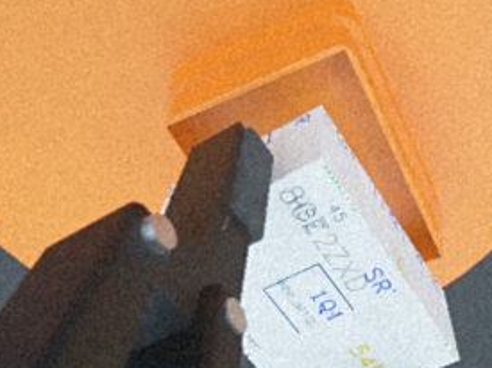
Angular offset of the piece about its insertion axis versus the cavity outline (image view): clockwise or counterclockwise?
counterclockwise

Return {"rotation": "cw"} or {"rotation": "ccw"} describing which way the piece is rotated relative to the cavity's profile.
{"rotation": "ccw"}

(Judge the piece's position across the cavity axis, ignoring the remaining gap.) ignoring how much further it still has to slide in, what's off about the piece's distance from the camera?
it's too far

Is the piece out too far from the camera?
Yes

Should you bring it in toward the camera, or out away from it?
In toward the camera

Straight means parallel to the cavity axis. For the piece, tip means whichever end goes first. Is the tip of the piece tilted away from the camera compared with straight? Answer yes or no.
yes

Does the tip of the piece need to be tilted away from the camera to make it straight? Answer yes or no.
no
